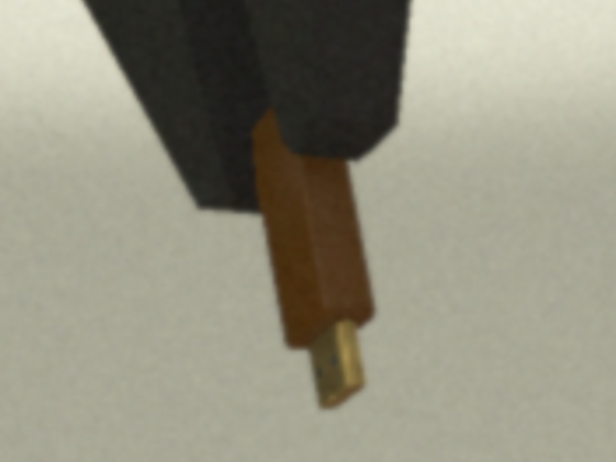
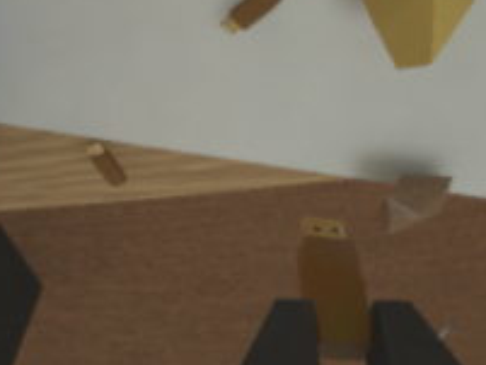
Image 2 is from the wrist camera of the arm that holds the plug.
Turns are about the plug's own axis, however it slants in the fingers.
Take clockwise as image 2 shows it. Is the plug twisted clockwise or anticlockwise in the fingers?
Clockwise
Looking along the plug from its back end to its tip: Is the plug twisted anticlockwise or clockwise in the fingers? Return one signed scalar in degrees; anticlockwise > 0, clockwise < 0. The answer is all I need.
-7.2
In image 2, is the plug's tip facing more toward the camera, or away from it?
Away
